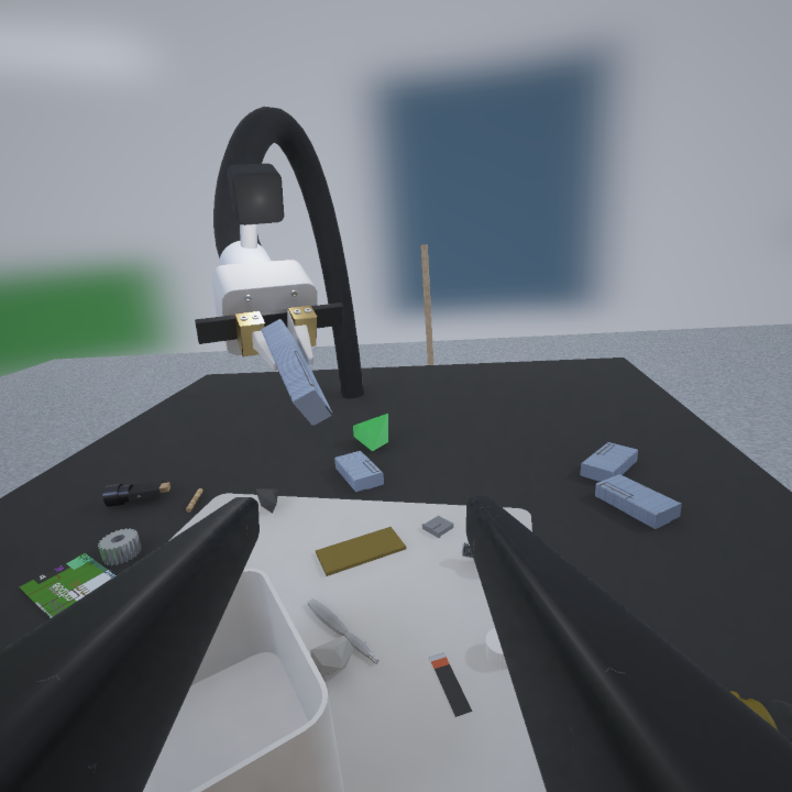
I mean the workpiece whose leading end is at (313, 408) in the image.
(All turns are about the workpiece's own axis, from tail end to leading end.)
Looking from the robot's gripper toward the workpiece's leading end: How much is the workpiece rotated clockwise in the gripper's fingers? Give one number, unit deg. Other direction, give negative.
27
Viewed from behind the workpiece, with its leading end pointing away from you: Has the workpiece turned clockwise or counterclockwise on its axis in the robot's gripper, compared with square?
clockwise
